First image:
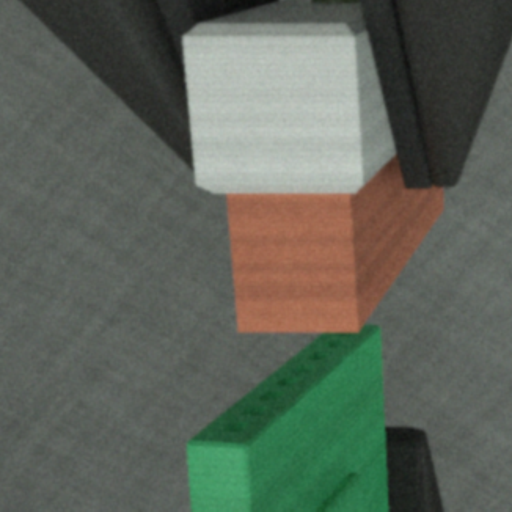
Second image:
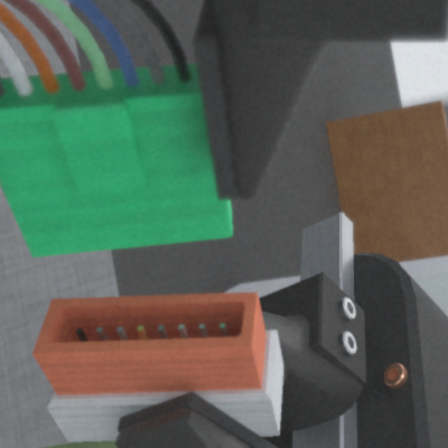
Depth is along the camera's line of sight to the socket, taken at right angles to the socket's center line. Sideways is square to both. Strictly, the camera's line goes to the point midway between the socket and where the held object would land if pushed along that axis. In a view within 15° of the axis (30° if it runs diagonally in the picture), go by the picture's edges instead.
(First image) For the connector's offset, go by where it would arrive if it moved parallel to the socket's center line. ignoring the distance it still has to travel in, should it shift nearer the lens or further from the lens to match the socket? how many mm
nearer the lens, 3 mm
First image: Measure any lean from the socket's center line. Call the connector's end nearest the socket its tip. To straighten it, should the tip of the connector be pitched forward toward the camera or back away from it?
The tip should be pitched forward toward the camera.
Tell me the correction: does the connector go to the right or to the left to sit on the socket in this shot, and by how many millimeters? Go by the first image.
To the right, 6 millimeters
